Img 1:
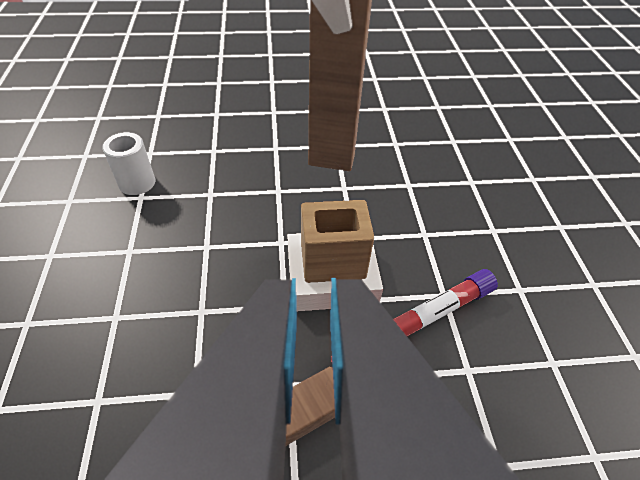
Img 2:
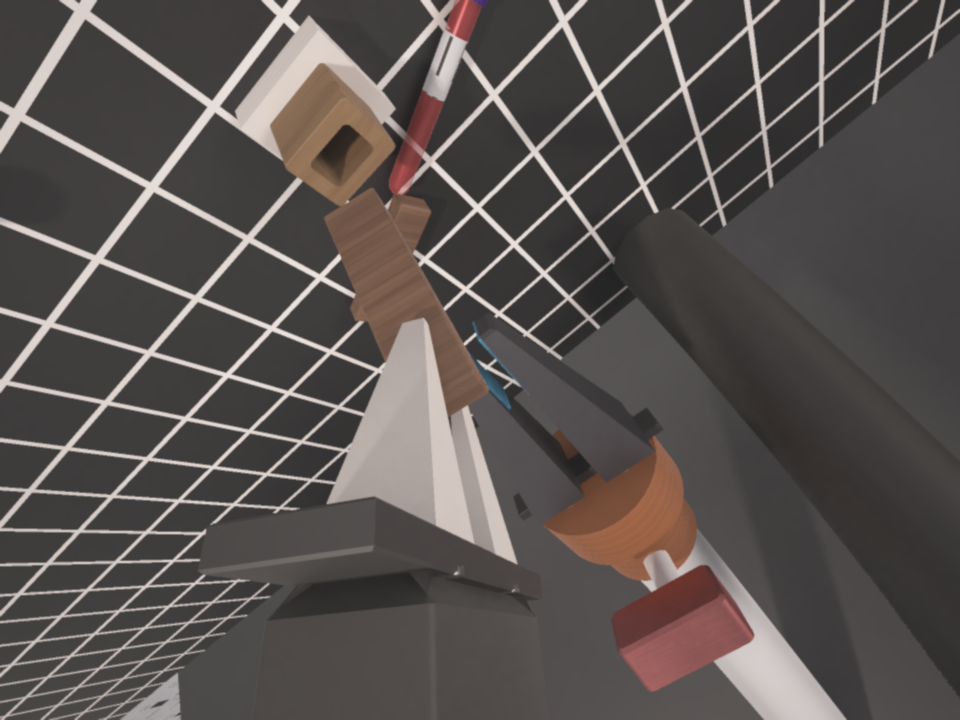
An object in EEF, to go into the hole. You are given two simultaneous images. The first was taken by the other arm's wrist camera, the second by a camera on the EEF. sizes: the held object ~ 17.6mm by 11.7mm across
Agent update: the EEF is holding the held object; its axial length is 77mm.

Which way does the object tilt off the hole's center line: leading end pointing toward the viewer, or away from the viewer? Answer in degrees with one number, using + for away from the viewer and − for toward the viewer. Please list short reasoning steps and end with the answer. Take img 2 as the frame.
If it were straight, the object would be seen about 35° from end-on
It's seen about 35° from end-on
Its back end leans 35 - 35 = 0°
Answer: 0

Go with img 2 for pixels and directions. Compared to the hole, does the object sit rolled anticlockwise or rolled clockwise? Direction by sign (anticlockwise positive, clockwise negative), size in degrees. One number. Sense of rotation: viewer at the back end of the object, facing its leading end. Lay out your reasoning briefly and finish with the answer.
Across its leading end, its midline runs from (335, 227) to (378, 201)
Matched to the hole, that would run from (340, 232) to (374, 196)
So it's rolled about 17° clockwise
Answer: -17

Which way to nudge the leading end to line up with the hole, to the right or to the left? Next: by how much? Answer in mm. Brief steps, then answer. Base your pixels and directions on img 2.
Leading end at (357, 214), hole at (342, 156)
Gap along the axis ≈ 34.2 mm
Pushed straight in, it lands at (330, 160)
Its miss has a component of 12.9 px to the left
Scale that way ≈ 2.85 px/mm
Offset = 12.9 / 2.85 = 4.5 mm
Answer: right, 4.5 mm
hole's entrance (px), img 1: (336, 220)
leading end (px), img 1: (331, 160)
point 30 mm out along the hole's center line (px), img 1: (341, 171)
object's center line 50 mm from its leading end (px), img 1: (339, 41)
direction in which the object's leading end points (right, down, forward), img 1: [-0.03, 0.64, 0.77]
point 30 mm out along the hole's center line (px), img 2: (367, 202)
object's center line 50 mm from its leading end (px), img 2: (410, 322)
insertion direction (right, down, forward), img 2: [-0.42, -0.72, 0.56]
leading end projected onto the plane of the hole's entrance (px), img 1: (327, 217)
